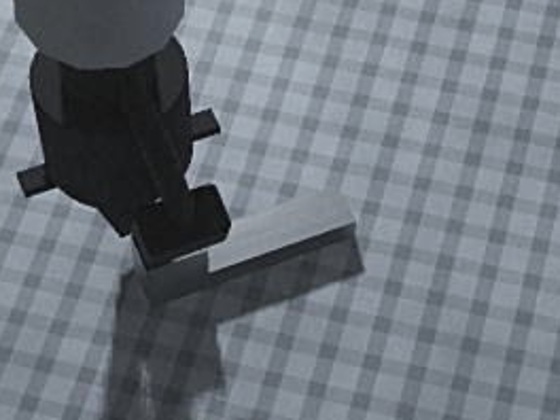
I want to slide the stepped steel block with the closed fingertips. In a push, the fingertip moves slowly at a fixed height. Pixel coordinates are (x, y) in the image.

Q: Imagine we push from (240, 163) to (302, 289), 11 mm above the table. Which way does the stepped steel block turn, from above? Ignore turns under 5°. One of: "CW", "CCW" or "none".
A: CW
